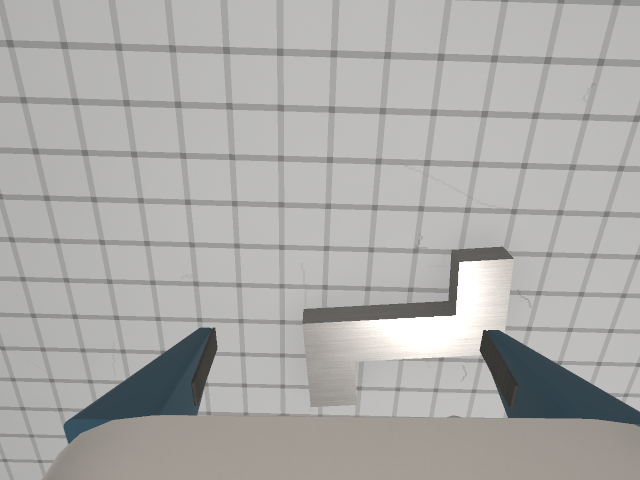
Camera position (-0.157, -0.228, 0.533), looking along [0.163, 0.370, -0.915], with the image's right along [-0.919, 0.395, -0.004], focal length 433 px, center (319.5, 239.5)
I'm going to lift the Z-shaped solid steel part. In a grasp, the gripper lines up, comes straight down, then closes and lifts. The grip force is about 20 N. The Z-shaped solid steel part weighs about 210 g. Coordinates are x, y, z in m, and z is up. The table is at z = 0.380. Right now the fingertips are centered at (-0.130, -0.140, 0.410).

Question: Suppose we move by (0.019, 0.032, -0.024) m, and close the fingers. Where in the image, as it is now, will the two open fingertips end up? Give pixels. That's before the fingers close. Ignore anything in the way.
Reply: (225, 374) and (437, 376)

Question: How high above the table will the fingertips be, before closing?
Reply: 0.006 m

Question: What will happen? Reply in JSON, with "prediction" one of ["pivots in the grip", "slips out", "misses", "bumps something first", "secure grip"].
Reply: {"prediction": "secure grip"}

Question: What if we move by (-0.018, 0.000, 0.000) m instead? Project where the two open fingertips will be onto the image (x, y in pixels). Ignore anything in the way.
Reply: (264, 320) and (534, 322)

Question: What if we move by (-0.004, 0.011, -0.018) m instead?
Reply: (250, 326) and (483, 328)

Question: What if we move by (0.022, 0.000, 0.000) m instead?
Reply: (161, 357) and (420, 360)
